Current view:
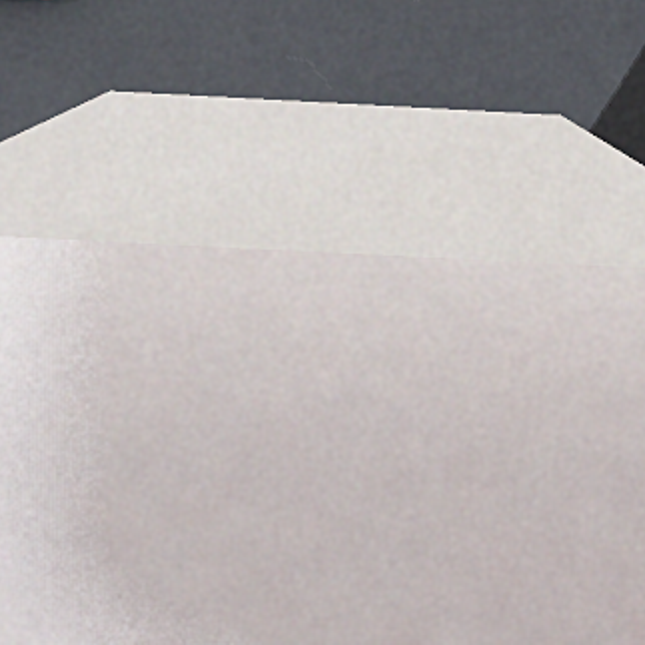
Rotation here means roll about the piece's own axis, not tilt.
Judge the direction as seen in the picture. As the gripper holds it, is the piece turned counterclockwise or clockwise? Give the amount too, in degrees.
clockwise, 4 degrees
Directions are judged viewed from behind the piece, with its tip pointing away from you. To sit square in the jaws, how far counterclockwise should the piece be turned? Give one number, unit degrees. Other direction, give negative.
+4
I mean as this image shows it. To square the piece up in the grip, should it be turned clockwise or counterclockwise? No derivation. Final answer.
counterclockwise
